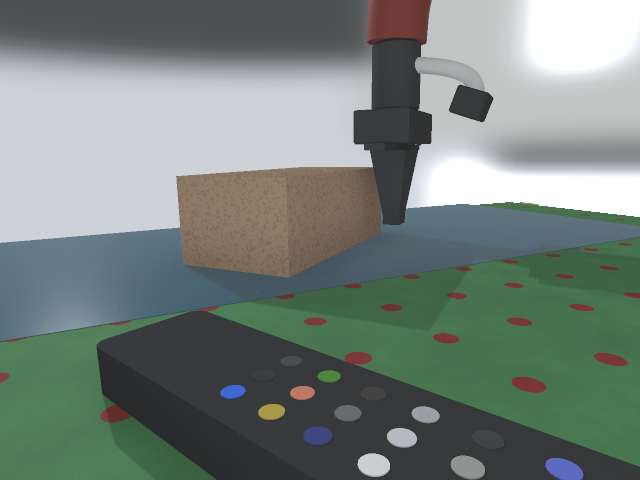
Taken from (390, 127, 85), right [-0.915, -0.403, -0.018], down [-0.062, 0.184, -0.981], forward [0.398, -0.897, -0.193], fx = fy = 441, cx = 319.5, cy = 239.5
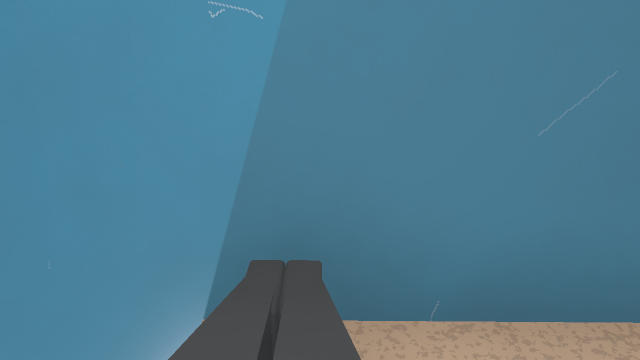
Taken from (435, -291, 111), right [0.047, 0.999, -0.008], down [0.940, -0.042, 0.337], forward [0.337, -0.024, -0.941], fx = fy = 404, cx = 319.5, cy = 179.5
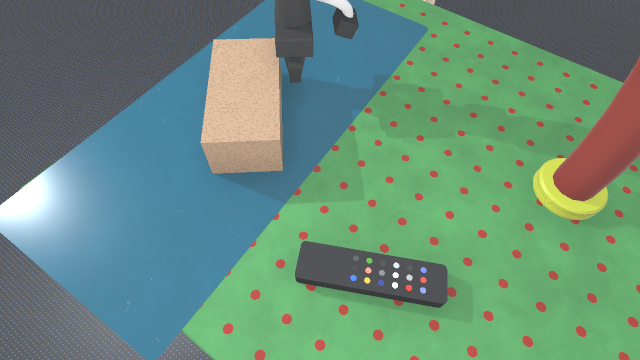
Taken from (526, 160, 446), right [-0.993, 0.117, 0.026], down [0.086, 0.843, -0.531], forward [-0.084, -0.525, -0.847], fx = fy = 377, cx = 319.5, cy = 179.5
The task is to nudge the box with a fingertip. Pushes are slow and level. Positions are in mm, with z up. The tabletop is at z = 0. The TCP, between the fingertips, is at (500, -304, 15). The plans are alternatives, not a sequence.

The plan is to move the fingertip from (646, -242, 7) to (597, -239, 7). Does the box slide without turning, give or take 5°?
Yes.

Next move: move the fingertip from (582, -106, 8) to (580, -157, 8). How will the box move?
It slides along with almost no turn.

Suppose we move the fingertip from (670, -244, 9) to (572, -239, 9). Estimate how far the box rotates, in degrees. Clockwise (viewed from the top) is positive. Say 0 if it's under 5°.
0

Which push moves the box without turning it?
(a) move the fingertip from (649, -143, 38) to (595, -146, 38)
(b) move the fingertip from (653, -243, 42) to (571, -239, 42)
(b)

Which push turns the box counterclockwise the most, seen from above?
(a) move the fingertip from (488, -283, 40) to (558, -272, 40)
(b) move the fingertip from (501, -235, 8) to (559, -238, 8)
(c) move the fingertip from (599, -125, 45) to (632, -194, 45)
(a)

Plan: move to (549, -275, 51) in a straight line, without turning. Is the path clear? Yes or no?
No

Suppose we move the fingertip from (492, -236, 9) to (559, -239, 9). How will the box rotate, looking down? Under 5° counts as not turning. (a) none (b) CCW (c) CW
a

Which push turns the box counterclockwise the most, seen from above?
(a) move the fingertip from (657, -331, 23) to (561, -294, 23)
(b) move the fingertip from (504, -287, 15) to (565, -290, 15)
(b)
